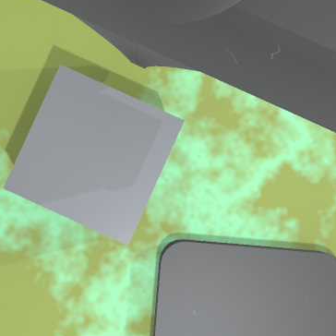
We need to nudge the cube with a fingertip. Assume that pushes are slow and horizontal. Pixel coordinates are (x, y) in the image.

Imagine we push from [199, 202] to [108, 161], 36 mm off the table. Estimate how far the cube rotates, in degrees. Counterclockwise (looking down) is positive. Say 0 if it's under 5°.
0
